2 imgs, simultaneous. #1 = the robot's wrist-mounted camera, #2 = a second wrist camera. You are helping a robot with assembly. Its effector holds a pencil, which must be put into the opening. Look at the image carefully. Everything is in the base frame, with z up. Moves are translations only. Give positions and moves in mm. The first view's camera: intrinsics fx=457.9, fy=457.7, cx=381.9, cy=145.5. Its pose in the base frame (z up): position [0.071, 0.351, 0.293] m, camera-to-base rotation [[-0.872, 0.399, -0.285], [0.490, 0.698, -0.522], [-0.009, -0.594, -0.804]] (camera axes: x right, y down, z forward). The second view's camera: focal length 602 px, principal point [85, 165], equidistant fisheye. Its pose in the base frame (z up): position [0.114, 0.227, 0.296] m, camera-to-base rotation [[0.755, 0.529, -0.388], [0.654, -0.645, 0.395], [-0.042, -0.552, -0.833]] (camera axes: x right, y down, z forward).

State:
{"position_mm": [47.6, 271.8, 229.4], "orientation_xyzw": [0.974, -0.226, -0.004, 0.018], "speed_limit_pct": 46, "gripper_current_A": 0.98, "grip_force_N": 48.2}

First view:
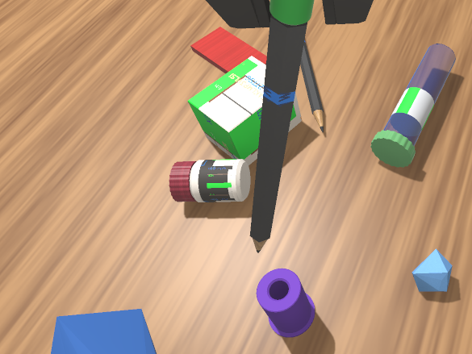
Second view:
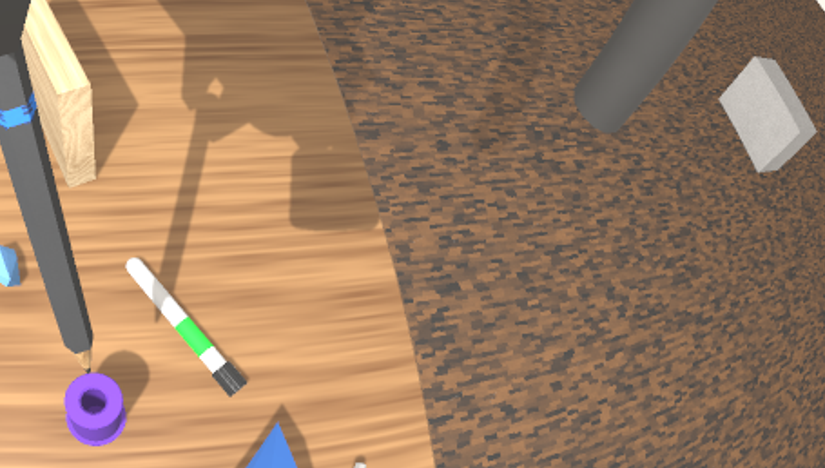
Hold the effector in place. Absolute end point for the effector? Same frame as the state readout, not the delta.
[47.6, 271.8, 229.4]
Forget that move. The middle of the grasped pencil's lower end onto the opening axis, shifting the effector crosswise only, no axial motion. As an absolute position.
[47.7, 272.0, 229.4]
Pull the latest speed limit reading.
46%
